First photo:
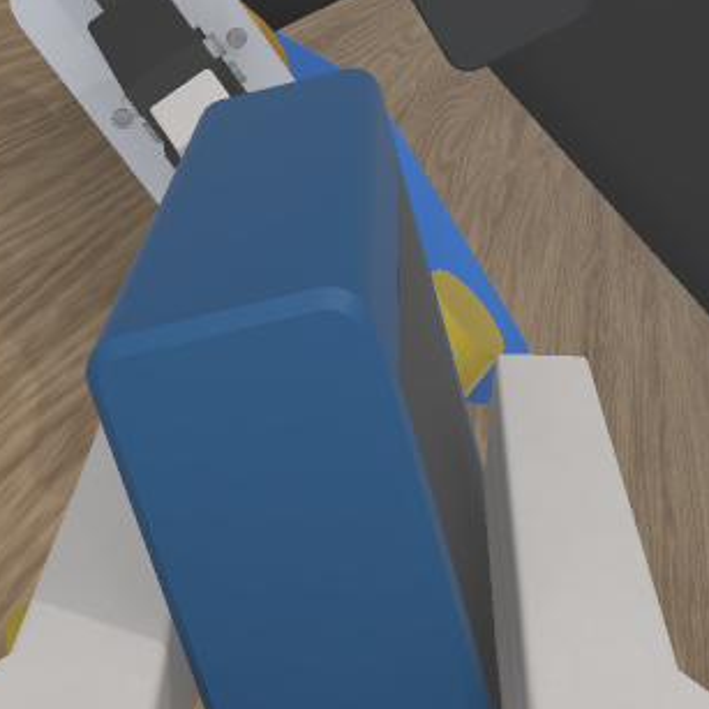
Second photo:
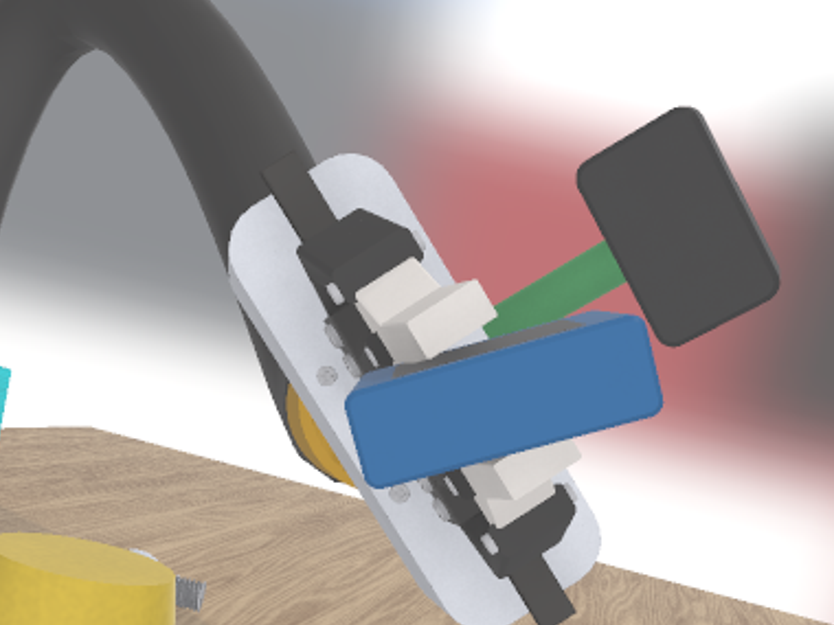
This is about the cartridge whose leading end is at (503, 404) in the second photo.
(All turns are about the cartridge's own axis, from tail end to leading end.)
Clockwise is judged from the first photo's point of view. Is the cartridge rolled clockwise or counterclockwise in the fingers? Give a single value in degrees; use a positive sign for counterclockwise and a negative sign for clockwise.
17
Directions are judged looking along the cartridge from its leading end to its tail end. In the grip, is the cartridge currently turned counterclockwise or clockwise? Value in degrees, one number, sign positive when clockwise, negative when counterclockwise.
17
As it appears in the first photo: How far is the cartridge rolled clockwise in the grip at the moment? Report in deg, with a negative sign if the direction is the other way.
-17
